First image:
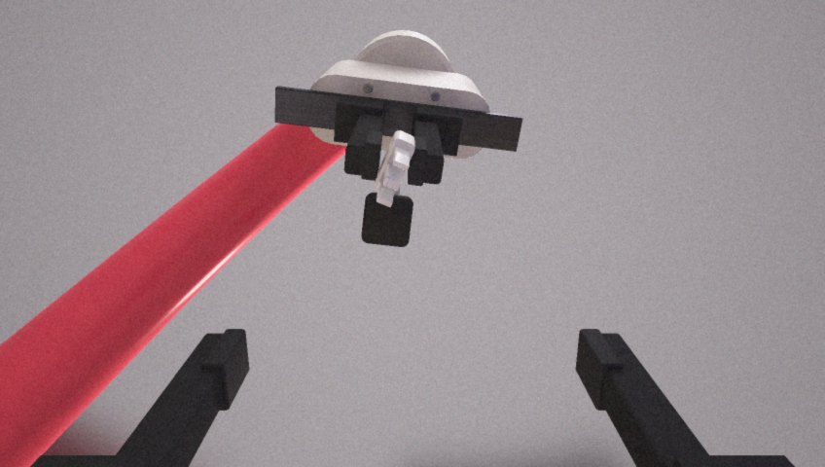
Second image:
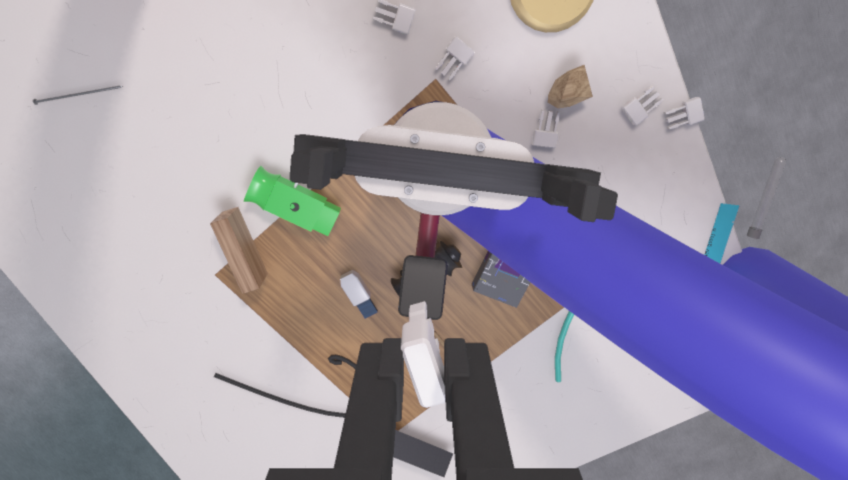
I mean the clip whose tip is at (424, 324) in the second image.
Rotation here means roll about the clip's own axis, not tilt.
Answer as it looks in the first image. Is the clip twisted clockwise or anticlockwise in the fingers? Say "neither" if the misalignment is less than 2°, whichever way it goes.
Clockwise

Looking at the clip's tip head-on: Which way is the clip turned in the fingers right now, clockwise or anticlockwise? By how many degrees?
Clockwise, 17°

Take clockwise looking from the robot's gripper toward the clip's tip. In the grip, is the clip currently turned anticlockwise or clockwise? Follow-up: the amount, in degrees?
Anticlockwise, 17°
